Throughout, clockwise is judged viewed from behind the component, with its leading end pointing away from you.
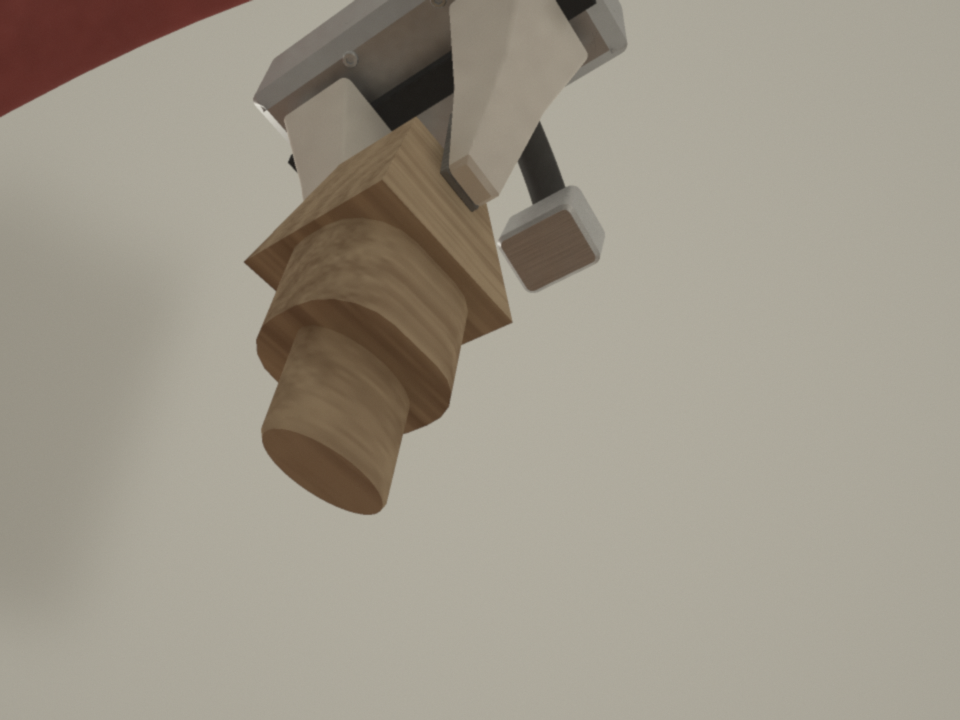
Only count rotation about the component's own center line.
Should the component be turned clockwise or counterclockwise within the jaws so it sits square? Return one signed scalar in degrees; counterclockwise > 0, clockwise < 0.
+2
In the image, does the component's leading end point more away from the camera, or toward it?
toward
